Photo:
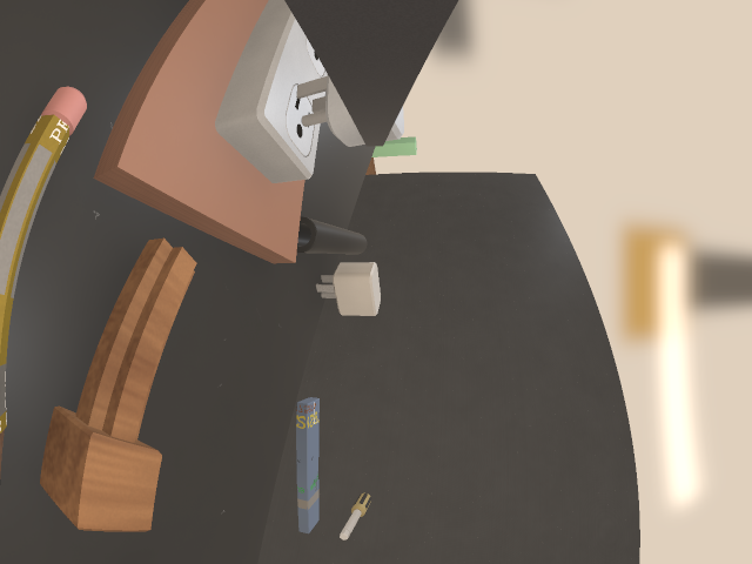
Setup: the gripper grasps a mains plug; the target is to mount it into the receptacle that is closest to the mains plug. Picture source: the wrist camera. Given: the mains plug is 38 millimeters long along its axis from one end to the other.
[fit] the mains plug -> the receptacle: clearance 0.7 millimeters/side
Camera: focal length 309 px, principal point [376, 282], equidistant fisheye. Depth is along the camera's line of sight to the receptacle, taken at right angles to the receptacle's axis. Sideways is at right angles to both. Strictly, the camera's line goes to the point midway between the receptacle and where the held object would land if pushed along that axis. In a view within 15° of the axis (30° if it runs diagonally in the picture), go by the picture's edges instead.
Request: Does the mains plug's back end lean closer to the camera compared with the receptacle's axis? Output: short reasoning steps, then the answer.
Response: If it were straight, the mains plug would be seen about 68° from end-on
It's seen about 63° from end-on
Its back end leans 68 - 63 = 5° closer to the camera, so its leading end points farther from the camera
Final answer: yes

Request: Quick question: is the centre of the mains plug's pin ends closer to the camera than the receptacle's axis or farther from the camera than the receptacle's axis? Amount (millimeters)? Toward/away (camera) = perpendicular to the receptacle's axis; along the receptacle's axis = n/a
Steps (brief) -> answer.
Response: Leading end at [304, 109], receptacle at [301, 120]
Gap along the axis ≈ 3.7 mm
Pushed straight in, it lands at [296, 111]
Its miss has a component of 4.0 px closer to the camera
Scale that way ≈ 0.94 px/mm
Offset = 4.0 / 0.94 = 4.3 mm
Final answer: closer, 4.3 mm

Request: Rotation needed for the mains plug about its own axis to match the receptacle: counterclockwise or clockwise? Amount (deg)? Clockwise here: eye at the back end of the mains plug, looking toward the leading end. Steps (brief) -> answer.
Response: Across its leading end, its midline runs from [303, 126] to [305, 93]
Matched to the receptacle, that would run from [301, 124] to [307, 95]
So it's rolled about 10° counterclockwise
Final answer: clockwise, 10 degrees

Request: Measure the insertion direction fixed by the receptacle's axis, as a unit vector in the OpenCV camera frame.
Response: [-0.98, 0.00, 0.19]

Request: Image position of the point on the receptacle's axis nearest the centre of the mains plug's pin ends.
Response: [309, 118]
